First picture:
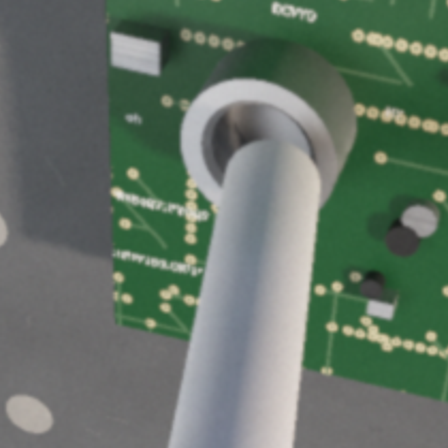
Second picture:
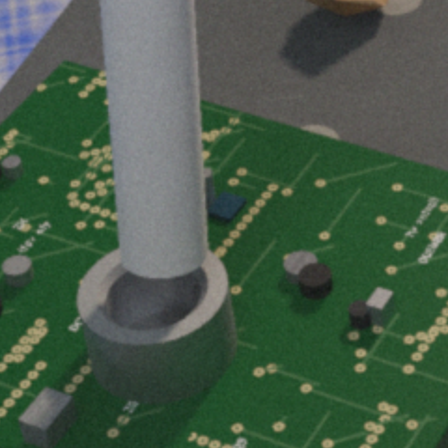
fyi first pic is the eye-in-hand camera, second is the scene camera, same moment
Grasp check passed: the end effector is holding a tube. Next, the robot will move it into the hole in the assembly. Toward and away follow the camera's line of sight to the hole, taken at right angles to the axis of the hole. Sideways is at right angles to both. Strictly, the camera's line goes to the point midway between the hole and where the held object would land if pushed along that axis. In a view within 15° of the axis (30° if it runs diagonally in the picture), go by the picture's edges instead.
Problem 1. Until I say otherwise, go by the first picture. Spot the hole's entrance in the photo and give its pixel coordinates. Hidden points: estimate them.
[258, 155]
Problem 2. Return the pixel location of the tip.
[272, 183]
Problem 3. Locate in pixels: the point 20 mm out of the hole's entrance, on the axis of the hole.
[224, 218]
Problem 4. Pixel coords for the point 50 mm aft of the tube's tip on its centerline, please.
[243, 370]
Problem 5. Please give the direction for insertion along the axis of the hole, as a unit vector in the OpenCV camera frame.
[0.20, -0.69, 0.69]
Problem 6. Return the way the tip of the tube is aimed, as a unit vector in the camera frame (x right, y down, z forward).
[0.02, -0.71, 0.71]
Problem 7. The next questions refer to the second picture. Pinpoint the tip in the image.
[164, 253]
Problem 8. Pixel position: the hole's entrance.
[152, 289]
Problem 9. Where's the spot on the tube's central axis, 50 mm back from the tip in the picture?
[147, 7]
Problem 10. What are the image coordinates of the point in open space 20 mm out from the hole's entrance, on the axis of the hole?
[136, 208]
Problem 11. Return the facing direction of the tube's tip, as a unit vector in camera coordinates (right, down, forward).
[-0.01, 0.89, 0.46]
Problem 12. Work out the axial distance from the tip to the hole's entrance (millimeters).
5.8 mm
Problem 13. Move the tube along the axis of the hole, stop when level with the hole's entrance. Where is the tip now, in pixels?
[168, 276]
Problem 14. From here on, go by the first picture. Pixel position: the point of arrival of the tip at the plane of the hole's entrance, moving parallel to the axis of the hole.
[281, 165]
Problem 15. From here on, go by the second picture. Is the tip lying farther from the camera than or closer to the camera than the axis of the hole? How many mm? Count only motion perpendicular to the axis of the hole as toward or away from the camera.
farther, 2.6 mm
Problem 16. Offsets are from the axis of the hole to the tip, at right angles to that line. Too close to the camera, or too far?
Too far.
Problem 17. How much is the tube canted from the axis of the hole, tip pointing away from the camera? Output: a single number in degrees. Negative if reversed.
-9
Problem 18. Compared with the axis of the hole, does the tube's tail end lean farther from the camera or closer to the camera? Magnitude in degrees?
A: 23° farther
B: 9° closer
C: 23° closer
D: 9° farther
D
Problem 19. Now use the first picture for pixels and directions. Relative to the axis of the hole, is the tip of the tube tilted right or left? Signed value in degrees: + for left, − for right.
9
